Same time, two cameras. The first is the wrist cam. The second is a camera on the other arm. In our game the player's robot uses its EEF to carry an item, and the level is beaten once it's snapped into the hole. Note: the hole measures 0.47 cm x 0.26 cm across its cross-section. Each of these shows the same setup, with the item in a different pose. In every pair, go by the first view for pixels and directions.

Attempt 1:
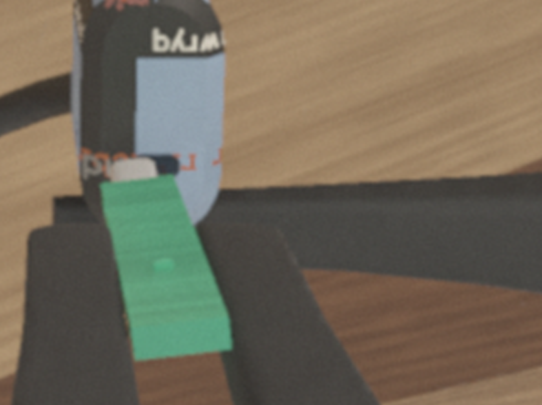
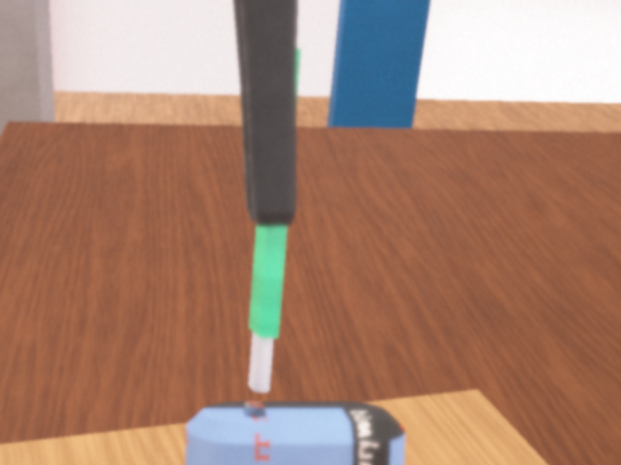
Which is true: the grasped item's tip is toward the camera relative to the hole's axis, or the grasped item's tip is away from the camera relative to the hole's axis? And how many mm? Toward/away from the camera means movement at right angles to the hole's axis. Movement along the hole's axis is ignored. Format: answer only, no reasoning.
Toward, 1 mm

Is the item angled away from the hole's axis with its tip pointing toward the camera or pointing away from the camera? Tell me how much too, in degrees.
Away, 3.5°

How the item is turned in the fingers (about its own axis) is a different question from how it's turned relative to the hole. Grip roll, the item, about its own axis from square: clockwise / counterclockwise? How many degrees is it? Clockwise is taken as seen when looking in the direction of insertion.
Counterclockwise, 7.1°

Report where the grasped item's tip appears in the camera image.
(131, 169)

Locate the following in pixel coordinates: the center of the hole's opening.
(155, 167)

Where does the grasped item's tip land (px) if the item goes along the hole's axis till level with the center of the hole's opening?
(129, 160)

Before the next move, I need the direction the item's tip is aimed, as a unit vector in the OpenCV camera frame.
[0.01, -0.16, 0.99]

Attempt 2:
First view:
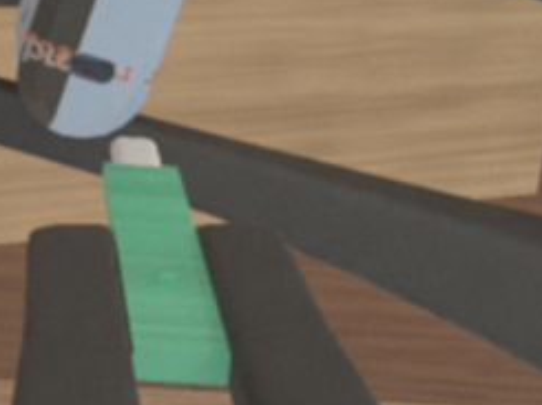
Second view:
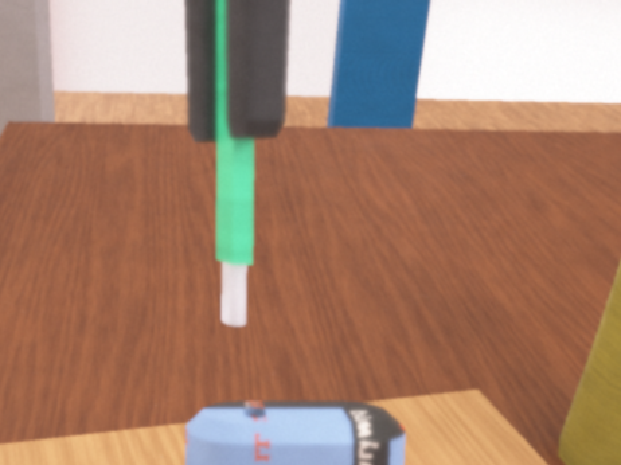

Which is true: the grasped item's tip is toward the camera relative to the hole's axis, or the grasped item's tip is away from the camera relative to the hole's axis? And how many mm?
Away, 4 mm

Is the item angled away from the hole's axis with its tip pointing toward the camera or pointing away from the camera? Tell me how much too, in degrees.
0.0°

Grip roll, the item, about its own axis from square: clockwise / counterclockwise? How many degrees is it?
Clockwise, 3.9°

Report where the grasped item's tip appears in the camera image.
(133, 148)

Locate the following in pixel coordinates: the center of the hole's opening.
(92, 68)

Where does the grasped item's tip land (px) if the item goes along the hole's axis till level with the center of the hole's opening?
(123, 105)

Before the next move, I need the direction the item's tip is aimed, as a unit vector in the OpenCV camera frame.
[0.01, -0.27, 0.96]

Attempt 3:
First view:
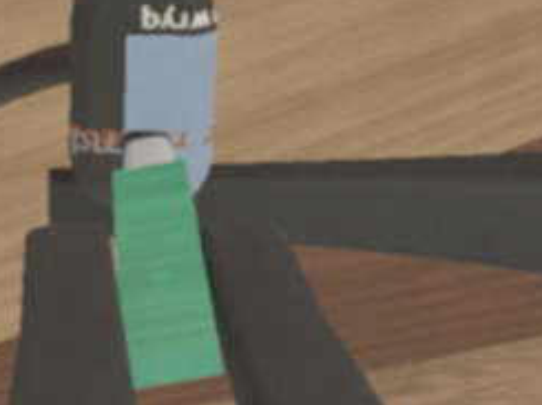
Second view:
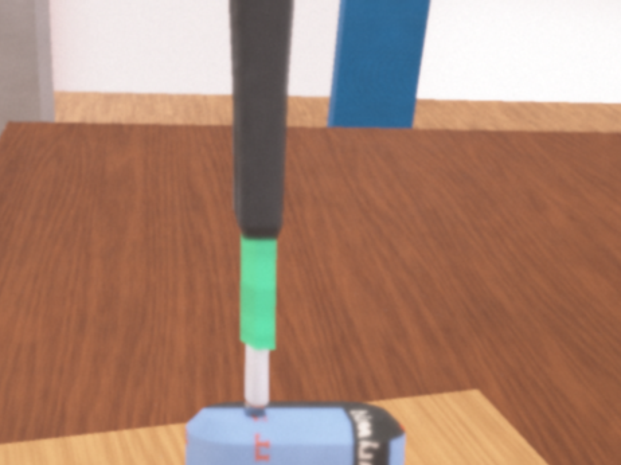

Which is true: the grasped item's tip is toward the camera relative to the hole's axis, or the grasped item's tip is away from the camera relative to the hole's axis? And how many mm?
0 mm

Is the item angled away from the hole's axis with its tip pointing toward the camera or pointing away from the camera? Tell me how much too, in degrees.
0.0°

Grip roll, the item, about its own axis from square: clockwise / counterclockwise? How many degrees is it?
Counterclockwise, 12.2°

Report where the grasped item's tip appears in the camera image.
(147, 148)

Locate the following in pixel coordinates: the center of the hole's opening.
(144, 144)

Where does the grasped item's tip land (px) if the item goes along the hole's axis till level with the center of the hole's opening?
(146, 142)

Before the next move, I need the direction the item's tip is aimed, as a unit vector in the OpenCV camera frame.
[0.06, -0.27, 0.96]

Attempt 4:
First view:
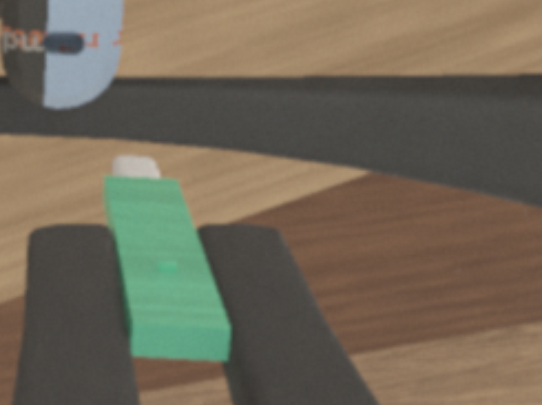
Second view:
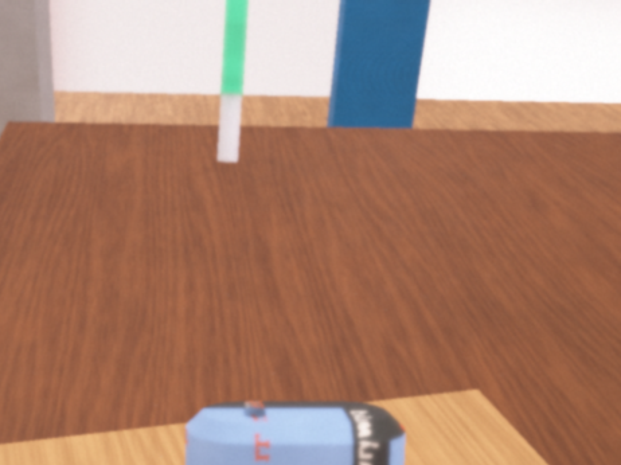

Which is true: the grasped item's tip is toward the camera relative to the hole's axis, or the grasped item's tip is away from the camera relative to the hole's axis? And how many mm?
Away, 5 mm

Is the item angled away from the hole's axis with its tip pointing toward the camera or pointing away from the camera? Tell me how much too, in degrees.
Away, 3.0°

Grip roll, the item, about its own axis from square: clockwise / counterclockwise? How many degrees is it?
Clockwise, 3.1°

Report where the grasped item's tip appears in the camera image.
(133, 166)

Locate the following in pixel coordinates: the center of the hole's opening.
(63, 43)

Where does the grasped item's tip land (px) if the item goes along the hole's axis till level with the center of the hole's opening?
(112, 75)

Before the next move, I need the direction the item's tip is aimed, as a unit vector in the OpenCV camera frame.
[0.01, -0.18, 0.98]

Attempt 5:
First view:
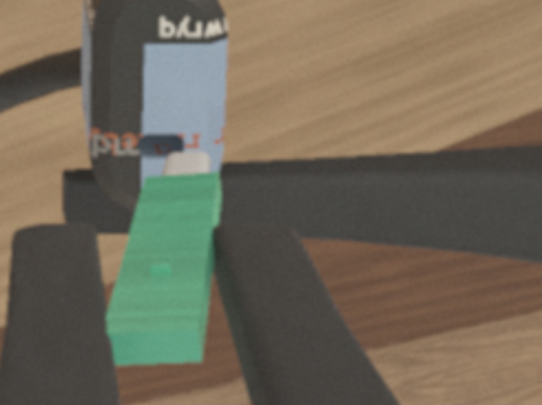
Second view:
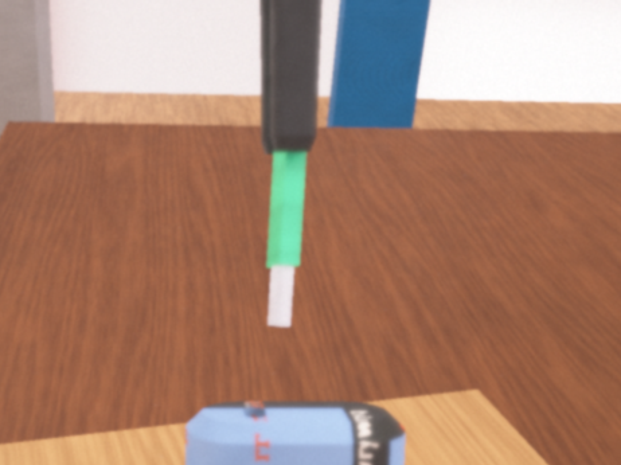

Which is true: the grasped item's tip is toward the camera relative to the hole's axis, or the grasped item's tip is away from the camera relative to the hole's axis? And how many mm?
Toward, 2 mm

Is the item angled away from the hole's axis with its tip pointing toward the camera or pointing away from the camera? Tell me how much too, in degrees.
Away, 6.4°

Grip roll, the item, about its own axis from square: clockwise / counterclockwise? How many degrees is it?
Counterclockwise, 7.6°

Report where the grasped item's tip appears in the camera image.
(188, 162)

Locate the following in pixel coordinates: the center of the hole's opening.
(161, 145)

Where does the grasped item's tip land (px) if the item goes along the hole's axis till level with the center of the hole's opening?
(175, 121)

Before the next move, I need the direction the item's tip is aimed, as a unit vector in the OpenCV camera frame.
[0.19, -0.20, 0.96]

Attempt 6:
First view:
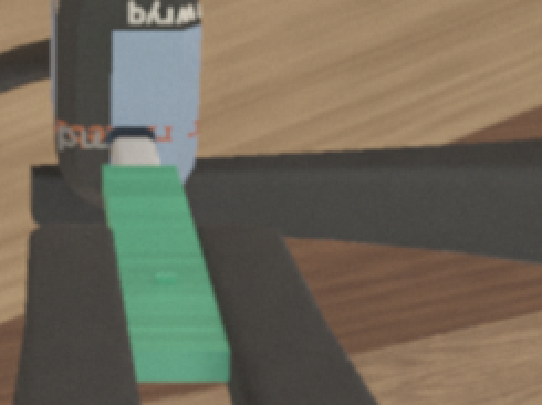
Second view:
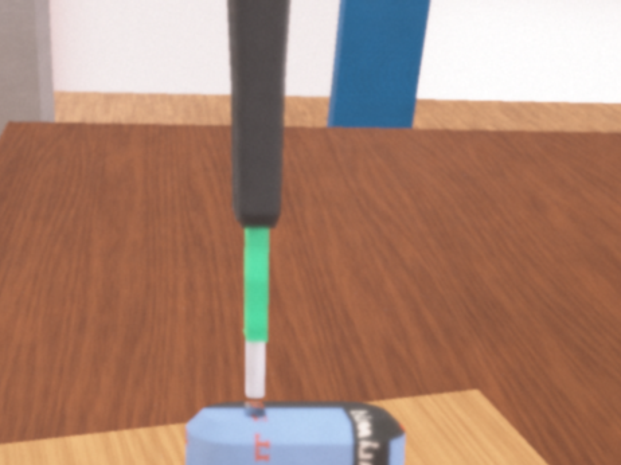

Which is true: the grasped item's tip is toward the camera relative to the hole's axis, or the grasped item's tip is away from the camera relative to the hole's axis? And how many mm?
0 mm

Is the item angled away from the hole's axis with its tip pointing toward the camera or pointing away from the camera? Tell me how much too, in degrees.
0.0°

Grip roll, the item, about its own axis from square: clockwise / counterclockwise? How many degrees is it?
0.0°

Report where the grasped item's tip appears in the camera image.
(132, 148)

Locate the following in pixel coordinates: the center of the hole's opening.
(131, 139)

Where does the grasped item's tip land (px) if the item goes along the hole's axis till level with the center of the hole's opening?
(131, 139)

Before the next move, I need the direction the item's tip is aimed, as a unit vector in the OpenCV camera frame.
[0.01, -0.27, 0.96]
